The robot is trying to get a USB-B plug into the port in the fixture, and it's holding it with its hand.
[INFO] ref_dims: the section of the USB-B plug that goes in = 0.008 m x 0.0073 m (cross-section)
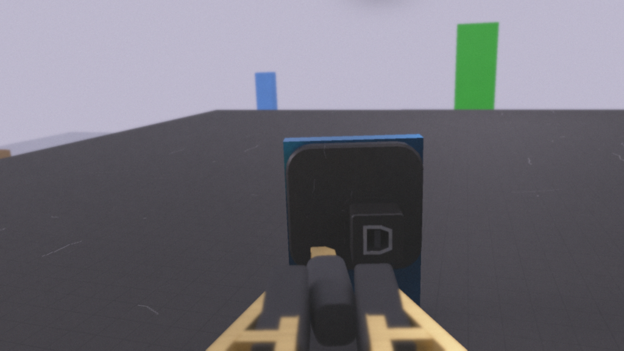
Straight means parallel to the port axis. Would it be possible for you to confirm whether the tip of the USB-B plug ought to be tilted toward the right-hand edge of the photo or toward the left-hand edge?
It ought to be tilted toward the right-hand edge.
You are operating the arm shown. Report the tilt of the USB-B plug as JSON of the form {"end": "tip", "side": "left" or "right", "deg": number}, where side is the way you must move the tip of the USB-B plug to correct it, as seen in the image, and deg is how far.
{"end": "tip", "side": "right", "deg": 5}
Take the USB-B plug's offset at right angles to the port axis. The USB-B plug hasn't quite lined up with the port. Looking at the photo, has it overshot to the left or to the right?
It has overshot to the left.
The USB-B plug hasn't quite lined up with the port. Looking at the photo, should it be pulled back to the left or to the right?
It should be pulled back to the right.
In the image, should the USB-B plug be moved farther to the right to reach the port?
Yes
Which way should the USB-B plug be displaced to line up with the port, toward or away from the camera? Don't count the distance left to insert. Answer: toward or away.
away
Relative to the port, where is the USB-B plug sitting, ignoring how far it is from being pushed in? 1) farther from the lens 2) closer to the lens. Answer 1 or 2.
2
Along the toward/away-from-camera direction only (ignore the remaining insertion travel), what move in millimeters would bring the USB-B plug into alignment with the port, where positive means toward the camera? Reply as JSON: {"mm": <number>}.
{"mm": -4.3}
